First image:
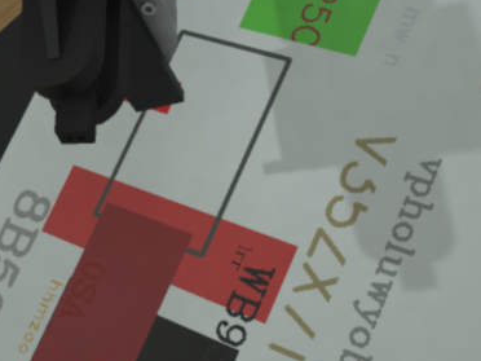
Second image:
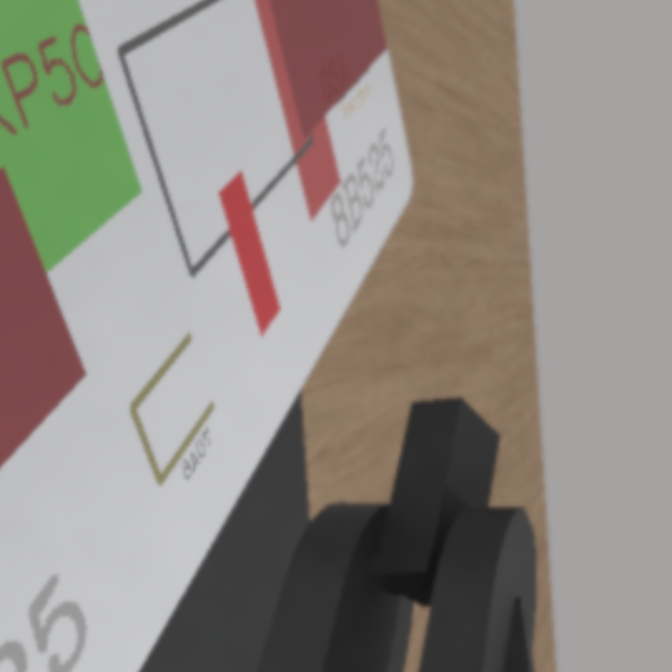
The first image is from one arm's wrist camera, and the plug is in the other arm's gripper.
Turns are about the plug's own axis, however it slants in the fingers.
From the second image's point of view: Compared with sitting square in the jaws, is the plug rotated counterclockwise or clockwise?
counterclockwise
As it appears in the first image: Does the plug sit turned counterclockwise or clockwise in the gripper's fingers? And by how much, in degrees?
15° clockwise
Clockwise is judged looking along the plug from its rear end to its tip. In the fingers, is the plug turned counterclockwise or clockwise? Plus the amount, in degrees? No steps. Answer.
15° counterclockwise
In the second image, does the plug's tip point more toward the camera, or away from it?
away
